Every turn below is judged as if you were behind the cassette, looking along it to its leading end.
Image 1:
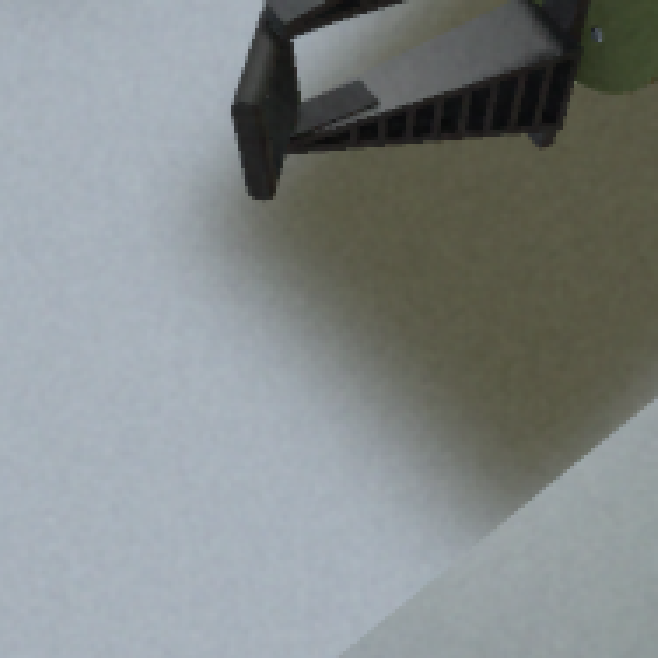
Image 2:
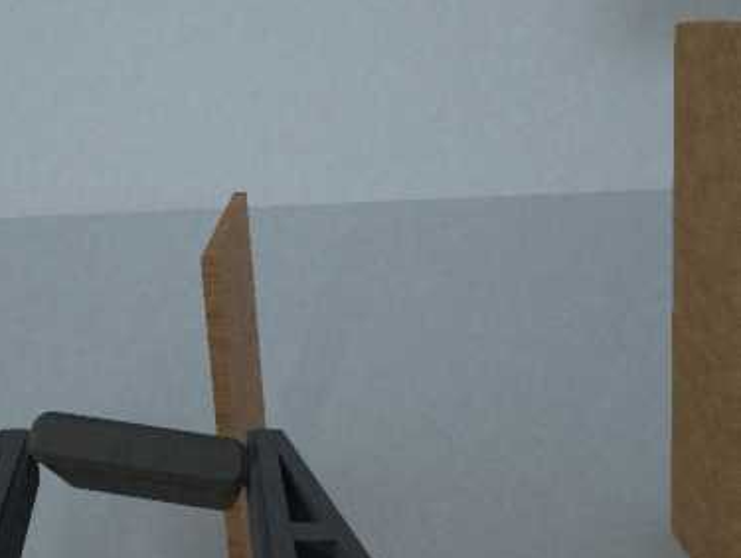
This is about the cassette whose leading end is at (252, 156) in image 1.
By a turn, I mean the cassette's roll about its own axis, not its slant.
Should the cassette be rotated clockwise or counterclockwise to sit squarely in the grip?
counterclockwise
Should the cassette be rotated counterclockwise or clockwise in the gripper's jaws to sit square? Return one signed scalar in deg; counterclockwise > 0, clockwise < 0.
+8
